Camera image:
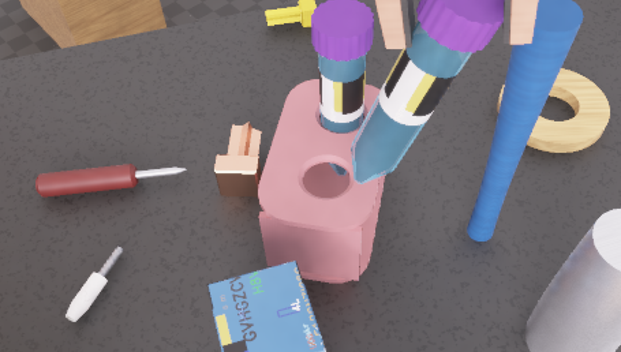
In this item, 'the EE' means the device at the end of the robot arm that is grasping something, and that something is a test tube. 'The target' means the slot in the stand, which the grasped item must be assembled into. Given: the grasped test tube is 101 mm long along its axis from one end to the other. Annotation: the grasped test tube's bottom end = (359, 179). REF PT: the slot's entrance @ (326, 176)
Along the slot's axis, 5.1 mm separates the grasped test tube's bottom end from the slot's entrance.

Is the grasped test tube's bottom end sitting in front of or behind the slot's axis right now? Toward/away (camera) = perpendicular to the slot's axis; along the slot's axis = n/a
in front

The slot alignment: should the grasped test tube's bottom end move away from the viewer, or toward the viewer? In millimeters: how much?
away, 5.3 mm

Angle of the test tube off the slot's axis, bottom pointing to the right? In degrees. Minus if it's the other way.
-18

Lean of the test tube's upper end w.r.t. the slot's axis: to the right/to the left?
right

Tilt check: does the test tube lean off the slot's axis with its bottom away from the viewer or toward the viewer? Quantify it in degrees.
away, 2°

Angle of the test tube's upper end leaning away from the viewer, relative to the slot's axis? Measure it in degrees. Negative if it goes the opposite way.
-2

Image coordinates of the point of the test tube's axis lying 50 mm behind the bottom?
(404, 104)

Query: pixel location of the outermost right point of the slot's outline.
(350, 176)

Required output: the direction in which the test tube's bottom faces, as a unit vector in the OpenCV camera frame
[-0.29, 0.52, 0.80]

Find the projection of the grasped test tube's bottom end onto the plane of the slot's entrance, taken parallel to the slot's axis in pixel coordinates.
(359, 186)
